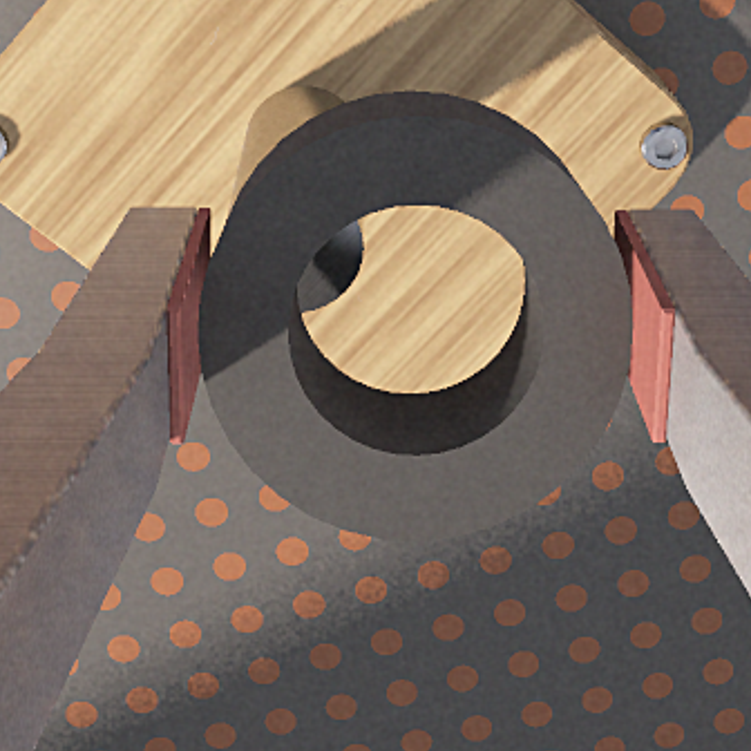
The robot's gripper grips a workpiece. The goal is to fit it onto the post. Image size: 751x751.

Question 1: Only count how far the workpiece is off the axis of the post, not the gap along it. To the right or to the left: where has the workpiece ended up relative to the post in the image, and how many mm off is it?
To the right, 11.9 mm
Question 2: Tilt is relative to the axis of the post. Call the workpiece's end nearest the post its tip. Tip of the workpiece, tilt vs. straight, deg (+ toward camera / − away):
-9.6°
